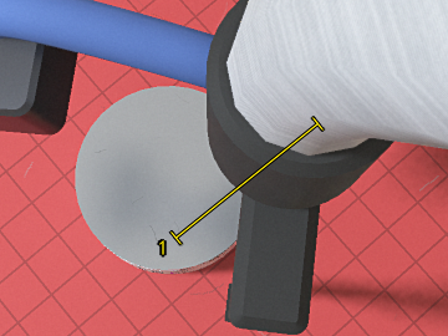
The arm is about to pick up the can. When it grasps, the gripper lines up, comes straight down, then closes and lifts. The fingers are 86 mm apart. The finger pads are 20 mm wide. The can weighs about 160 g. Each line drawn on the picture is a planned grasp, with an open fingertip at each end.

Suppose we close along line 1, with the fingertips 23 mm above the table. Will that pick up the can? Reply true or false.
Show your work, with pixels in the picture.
Open fingertips: [176, 237] and [317, 123]
Way in: a finger hits the can at [161, 218].
Answer: false
